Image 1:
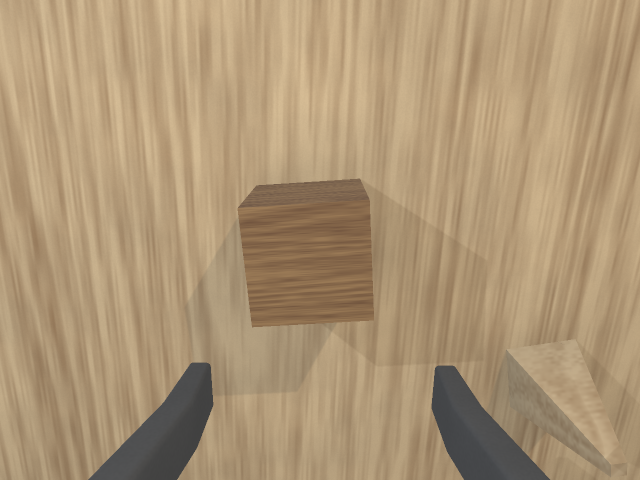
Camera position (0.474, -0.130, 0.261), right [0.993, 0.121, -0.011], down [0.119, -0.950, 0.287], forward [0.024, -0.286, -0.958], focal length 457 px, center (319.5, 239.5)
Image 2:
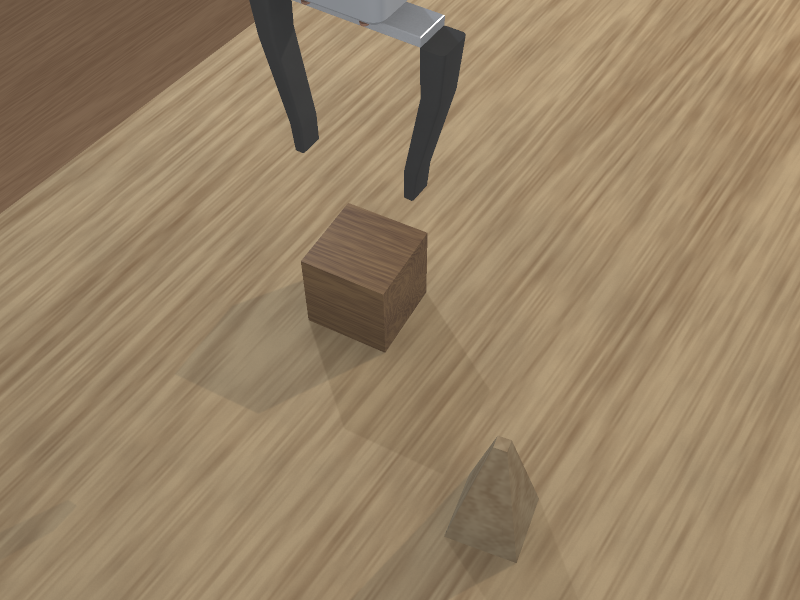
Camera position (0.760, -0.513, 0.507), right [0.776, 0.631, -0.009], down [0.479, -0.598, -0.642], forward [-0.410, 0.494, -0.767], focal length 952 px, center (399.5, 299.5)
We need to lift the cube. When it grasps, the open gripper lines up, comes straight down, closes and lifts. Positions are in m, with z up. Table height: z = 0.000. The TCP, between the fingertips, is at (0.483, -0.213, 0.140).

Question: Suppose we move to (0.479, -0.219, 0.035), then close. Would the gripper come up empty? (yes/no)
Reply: no

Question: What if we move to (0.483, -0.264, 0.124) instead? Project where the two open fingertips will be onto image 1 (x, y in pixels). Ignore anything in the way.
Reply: (212, 476) and (395, 479)

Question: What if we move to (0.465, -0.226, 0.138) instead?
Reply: (153, 409) and (365, 412)

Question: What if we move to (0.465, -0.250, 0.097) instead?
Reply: (188, 396) and (349, 399)

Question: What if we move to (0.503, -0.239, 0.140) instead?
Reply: (268, 462) and (477, 465)

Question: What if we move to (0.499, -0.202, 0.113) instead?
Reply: (273, 320) and (463, 322)

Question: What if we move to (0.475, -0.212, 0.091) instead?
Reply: (220, 311) and (386, 313)

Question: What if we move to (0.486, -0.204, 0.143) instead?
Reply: (219, 366) and (449, 369)

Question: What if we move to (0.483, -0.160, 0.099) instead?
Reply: (246, 193) and (435, 195)
